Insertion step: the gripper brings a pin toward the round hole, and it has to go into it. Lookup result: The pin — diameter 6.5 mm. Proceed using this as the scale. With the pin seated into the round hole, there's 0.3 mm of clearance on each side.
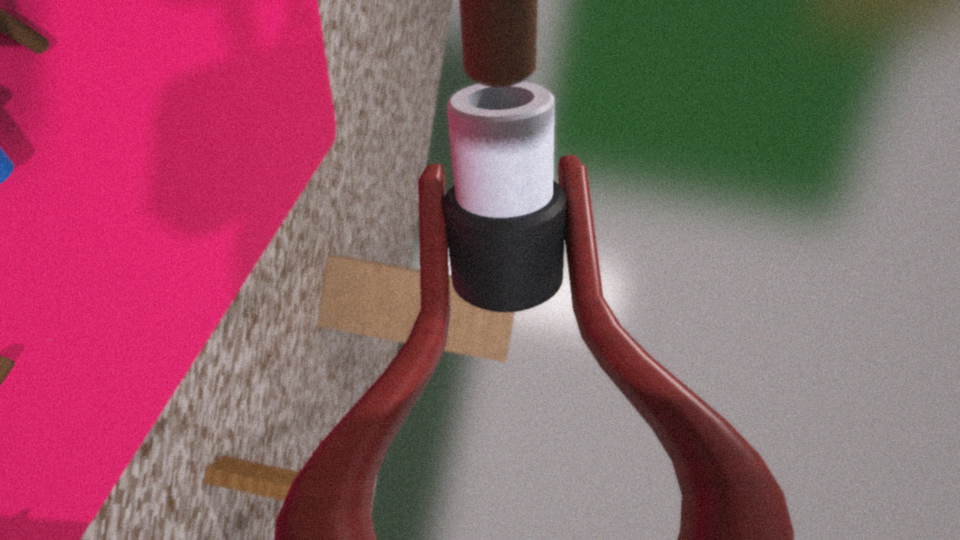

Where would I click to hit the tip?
[499, 72]
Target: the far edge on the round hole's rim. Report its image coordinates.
[499, 86]
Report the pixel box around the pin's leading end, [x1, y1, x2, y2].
[470, 58, 529, 87]
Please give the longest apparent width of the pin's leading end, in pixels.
59
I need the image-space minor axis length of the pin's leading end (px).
28
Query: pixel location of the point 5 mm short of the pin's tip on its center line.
[498, 16]
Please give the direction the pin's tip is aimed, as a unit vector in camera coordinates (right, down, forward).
[0.05, 0.69, 0.72]
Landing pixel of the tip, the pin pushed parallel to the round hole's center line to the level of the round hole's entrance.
[501, 120]
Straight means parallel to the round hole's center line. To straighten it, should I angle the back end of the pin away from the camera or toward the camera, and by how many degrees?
Away from the camera, 10 degrees
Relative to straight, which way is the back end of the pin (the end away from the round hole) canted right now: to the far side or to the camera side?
Camera side
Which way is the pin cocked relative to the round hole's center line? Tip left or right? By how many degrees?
1 degree left
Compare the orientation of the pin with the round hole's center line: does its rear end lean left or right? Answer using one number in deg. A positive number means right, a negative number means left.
1
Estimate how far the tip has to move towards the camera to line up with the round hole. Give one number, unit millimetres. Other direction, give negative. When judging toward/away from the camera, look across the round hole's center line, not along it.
-6
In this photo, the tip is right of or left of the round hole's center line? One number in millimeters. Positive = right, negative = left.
0
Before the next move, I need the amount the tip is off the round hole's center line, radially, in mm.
6
